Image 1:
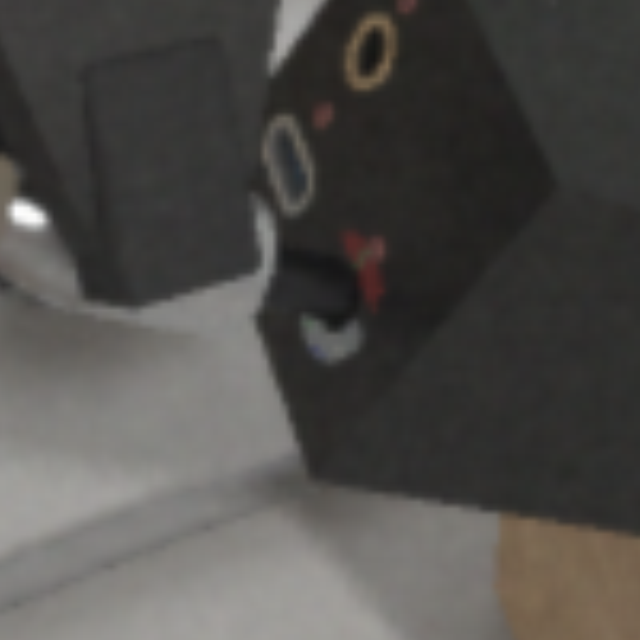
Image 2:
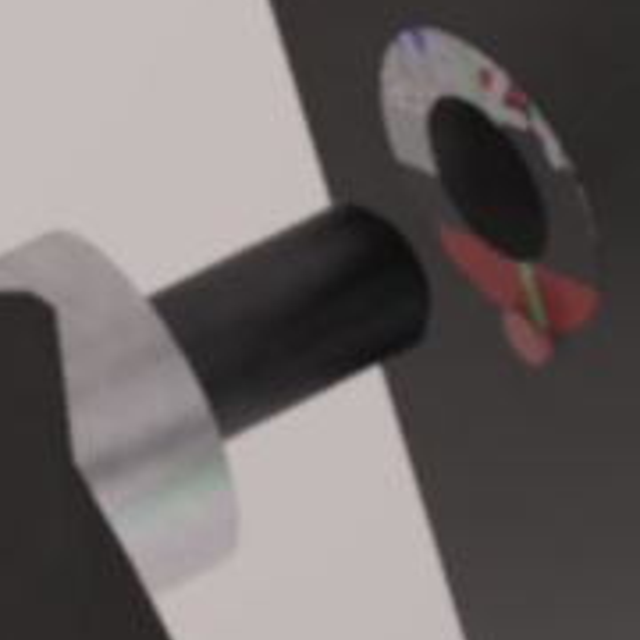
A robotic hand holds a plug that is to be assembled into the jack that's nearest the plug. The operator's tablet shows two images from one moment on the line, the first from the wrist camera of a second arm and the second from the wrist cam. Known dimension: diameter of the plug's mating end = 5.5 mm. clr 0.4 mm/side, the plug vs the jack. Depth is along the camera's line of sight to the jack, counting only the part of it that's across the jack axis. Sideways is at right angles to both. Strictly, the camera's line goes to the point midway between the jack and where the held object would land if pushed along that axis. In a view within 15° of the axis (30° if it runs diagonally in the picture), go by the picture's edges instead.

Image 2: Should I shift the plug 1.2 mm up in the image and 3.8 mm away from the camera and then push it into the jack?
No. That move goes the wrong way. Shift the plug 1.2 mm up in the image and 3.8 mm towards the camera. Then push it straight in.
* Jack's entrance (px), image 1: (340, 296)
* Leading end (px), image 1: (340, 291)
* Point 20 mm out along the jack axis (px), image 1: (138, 249)
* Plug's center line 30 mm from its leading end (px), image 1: (17, 214)
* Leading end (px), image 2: (395, 263)
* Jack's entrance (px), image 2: (486, 178)
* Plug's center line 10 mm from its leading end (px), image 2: (156, 383)
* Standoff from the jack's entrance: 2.8 mm
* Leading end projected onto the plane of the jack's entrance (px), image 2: (459, 231)
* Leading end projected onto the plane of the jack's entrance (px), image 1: (367, 298)
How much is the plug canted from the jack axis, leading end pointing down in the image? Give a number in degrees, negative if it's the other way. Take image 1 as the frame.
0.0
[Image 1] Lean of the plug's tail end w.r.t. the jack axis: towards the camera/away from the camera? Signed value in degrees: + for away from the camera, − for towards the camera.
0.0
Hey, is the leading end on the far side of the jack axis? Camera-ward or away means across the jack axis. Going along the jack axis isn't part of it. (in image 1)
No
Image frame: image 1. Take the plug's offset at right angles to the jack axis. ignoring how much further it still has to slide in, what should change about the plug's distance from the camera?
make it farther
